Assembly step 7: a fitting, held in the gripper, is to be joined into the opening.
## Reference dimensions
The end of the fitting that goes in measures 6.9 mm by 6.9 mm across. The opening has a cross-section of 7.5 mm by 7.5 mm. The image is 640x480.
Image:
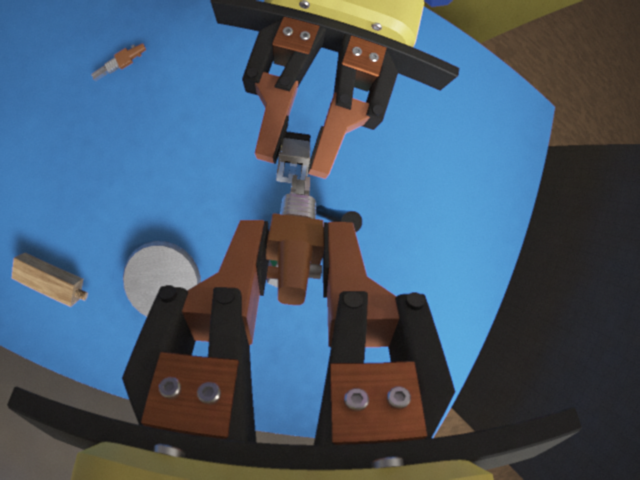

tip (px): (300, 183)
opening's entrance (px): (292, 170)
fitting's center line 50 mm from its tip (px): (293, 269)
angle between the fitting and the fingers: 2°
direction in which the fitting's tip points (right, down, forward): [-0.01, -0.62, 0.78]
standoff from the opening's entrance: 3.2 mm
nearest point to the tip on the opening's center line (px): (292, 173)
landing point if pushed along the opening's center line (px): (300, 179)
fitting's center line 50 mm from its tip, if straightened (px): (293, 269)
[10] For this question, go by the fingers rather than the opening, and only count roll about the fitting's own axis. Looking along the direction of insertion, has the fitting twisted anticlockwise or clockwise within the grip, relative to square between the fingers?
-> clockwise
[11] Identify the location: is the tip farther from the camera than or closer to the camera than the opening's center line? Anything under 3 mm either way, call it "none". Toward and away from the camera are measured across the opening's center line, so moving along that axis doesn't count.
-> farther
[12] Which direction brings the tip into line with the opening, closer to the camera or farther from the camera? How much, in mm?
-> closer, 3.8 mm
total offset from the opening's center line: 5.3 mm
